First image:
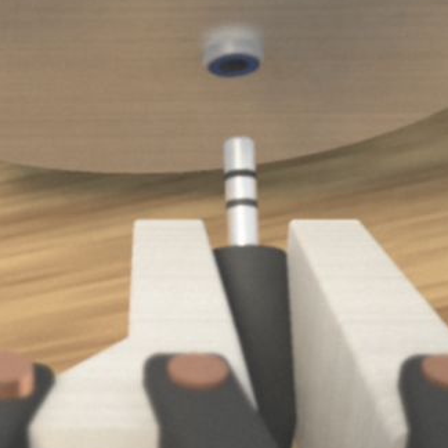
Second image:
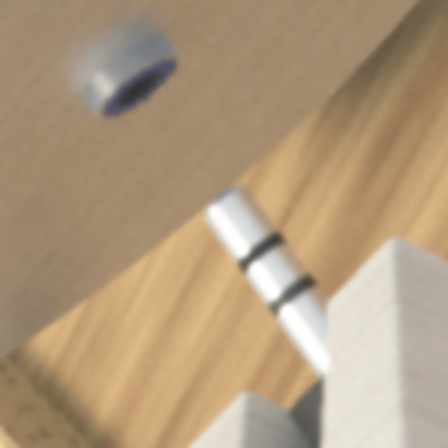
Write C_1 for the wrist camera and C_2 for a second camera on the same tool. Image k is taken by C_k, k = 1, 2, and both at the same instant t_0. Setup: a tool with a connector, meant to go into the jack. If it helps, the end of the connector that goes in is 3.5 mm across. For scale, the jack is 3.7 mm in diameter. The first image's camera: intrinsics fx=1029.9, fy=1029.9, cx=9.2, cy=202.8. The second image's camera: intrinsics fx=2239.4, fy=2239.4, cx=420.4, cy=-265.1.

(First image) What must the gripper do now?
It's lined up and straight, so guide it straight in.
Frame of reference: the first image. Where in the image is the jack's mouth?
(233, 65)
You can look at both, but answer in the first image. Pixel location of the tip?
(238, 139)
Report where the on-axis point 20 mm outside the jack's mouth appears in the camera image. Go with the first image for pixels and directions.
(243, 225)
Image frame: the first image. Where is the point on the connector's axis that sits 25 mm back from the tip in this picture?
(248, 353)
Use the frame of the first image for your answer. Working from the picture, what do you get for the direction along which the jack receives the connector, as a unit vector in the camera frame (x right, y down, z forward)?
[0.02, -0.95, 0.32]
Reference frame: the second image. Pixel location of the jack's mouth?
(140, 87)
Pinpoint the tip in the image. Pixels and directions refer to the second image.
(221, 197)
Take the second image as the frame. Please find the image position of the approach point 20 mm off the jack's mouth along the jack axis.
(314, 323)
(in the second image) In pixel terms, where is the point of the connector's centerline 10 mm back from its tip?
(310, 319)
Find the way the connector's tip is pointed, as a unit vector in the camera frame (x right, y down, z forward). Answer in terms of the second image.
[-0.61, -0.73, 0.32]
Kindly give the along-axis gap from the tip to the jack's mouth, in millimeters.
9.6 mm
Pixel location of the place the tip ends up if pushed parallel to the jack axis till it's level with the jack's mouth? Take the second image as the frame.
(139, 87)
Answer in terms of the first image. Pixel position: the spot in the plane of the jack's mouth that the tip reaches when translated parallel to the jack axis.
(234, 65)
